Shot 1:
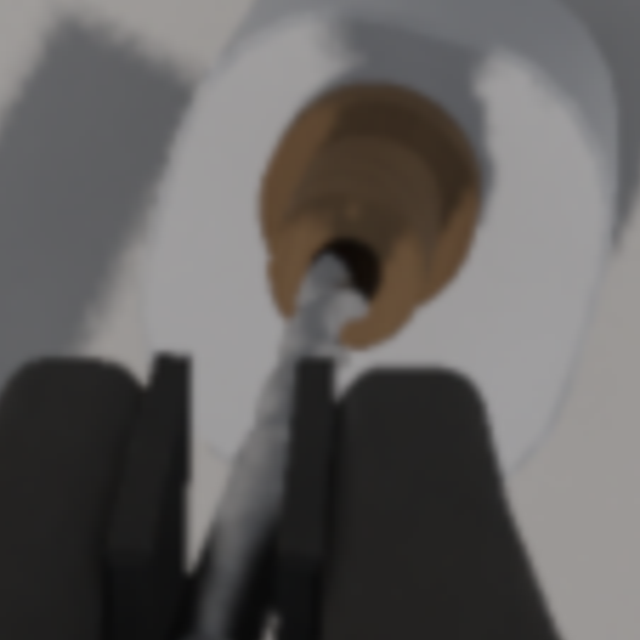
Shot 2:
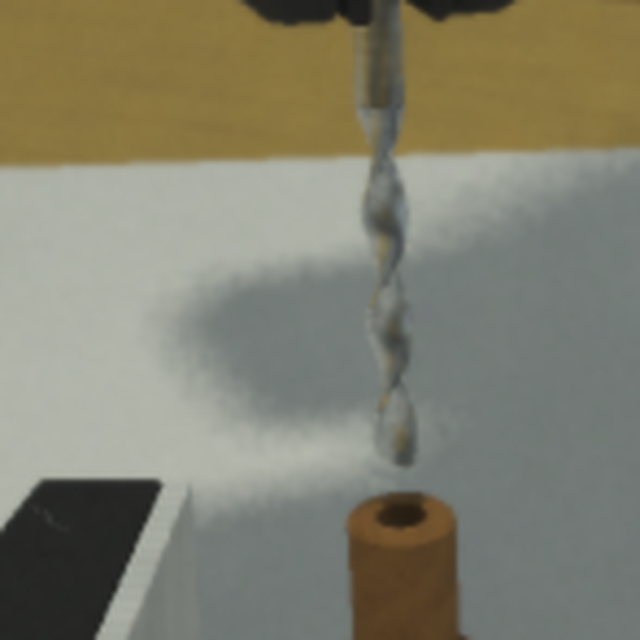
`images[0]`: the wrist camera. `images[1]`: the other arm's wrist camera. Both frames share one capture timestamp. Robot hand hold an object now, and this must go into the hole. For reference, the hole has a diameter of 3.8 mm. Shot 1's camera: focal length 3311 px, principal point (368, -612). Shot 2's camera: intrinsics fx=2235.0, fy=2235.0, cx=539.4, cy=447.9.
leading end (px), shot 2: (396, 459)
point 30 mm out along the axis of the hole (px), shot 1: (280, 464)
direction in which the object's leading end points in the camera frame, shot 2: [0.01, 0.89, 0.46]
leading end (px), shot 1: (337, 287)
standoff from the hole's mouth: 4 mm
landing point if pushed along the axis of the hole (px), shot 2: (398, 511)
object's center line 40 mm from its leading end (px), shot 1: (238, 574)
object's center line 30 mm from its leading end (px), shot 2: (378, 67)
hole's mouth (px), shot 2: (401, 514)
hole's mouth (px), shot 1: (345, 274)
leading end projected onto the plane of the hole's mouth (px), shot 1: (345, 264)
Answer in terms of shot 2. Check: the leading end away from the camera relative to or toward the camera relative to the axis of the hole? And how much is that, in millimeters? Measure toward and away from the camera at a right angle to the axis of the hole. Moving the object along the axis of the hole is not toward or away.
0 mm
